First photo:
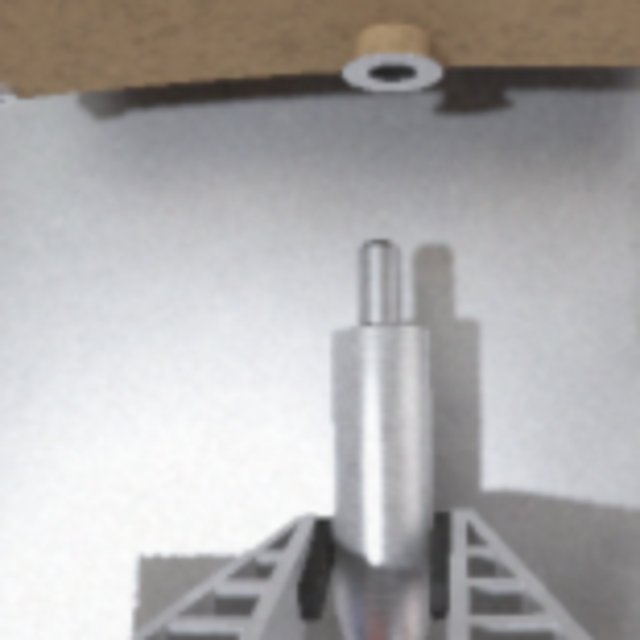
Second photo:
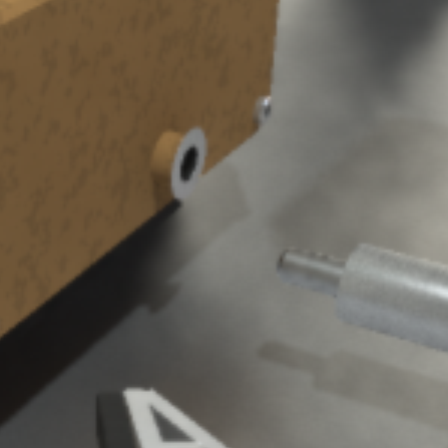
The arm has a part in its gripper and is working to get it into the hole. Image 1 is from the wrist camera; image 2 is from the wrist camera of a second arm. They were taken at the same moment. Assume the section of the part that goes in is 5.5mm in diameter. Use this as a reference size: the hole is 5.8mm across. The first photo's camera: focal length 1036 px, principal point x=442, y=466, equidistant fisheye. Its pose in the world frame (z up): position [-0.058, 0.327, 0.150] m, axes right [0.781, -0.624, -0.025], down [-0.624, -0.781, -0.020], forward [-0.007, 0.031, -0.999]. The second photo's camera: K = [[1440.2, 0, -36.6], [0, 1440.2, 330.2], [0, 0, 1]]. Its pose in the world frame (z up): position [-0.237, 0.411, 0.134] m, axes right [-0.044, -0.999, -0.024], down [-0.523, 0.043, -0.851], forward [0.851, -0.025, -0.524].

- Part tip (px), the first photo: x=379, y=243
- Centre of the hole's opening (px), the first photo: x=392, y=72
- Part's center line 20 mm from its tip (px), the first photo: x=380, y=407
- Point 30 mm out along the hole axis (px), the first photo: x=395, y=327
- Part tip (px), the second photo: x=282, y=262
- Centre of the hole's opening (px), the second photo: x=188, y=163
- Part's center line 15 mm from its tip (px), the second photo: x=377, y=289
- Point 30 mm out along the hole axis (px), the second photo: x=375, y=211
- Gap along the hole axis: 18 mm
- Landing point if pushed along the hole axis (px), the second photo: x=177, y=233
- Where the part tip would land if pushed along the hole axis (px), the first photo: x=378, y=107
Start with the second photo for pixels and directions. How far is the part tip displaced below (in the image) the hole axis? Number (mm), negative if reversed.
11
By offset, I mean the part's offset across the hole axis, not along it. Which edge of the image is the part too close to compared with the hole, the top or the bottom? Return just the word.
bottom
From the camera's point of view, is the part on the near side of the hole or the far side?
The far side.
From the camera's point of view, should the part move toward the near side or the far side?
Toward the near side.
